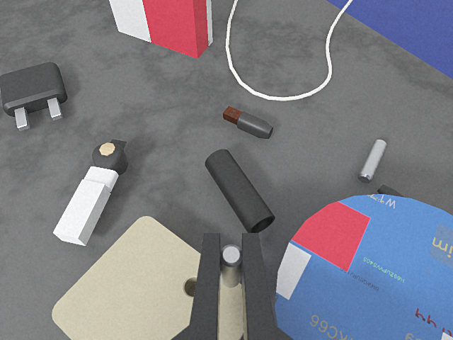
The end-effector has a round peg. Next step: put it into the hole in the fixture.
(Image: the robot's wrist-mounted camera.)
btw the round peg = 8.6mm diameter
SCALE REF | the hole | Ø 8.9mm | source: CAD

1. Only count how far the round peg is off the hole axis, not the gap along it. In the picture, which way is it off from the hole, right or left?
right
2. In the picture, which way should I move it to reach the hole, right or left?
left
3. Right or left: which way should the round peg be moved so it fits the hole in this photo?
left
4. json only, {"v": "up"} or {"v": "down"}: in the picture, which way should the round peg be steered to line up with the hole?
{"v": "down"}
